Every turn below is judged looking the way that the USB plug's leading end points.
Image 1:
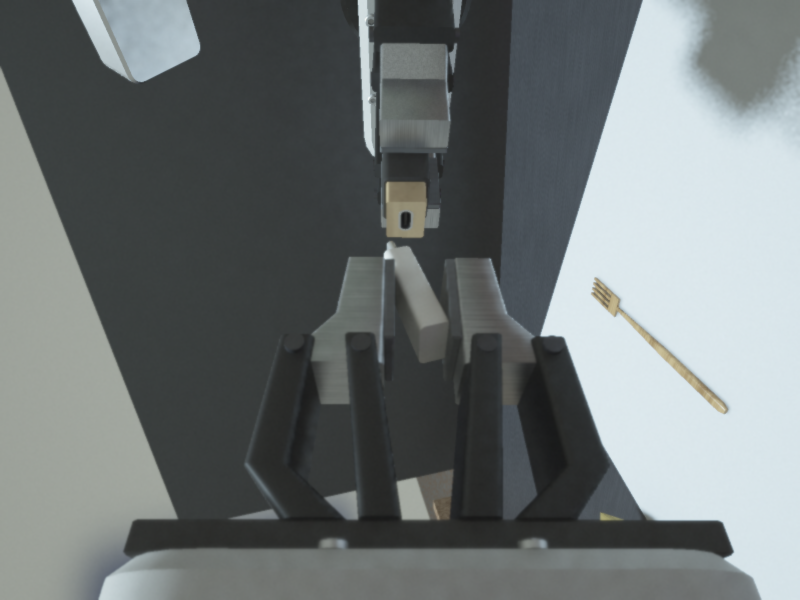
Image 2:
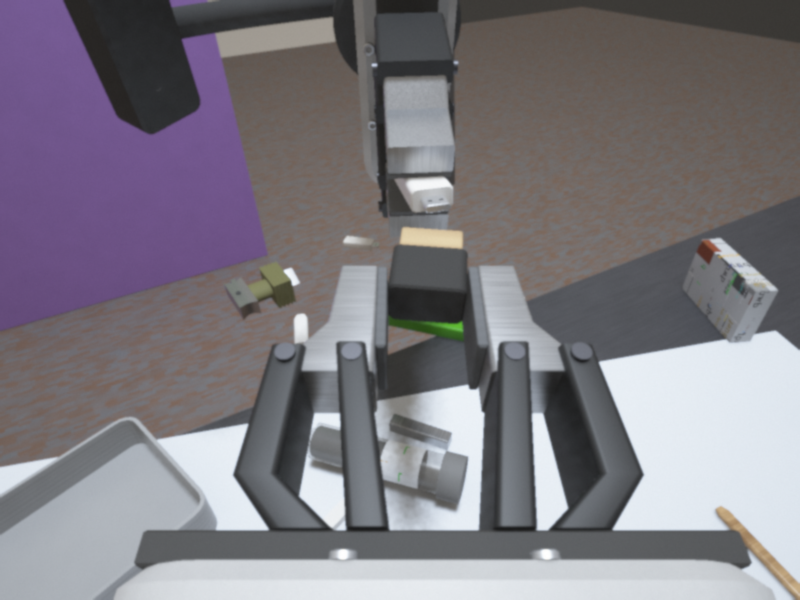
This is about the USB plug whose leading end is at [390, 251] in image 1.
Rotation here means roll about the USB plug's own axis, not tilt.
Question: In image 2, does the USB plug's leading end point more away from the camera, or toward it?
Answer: Toward
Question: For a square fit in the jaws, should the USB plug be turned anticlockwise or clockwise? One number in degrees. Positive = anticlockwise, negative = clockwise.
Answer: -1
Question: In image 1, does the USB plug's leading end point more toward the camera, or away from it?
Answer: Away
